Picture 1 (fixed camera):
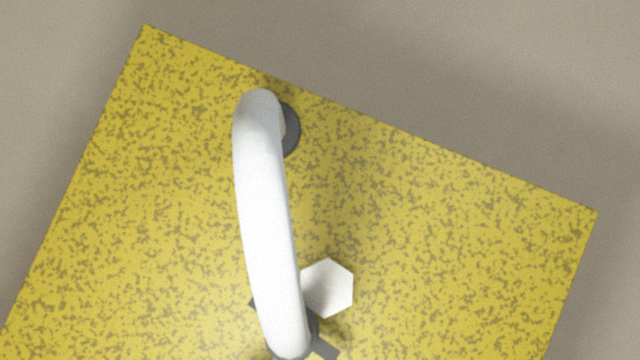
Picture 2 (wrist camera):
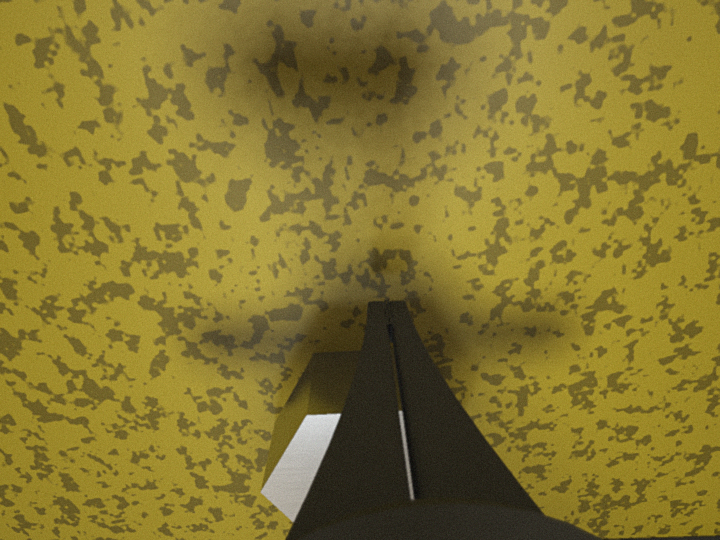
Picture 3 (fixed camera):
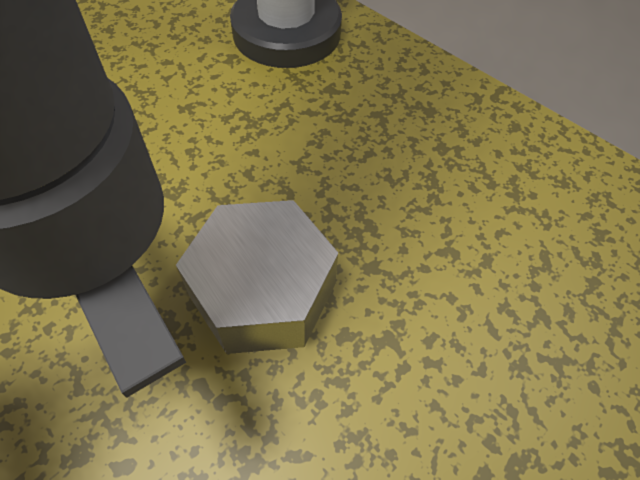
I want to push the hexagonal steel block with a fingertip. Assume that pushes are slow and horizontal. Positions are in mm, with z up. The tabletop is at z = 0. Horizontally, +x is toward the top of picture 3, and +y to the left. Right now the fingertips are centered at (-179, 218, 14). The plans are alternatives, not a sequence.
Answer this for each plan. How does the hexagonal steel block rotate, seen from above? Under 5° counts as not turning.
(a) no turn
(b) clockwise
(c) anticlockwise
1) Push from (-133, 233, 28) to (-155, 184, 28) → c
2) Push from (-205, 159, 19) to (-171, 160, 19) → a
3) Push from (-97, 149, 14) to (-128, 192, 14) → c
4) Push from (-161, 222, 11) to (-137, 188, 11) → b
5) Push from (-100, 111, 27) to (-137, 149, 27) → a
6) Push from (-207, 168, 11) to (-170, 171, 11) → b
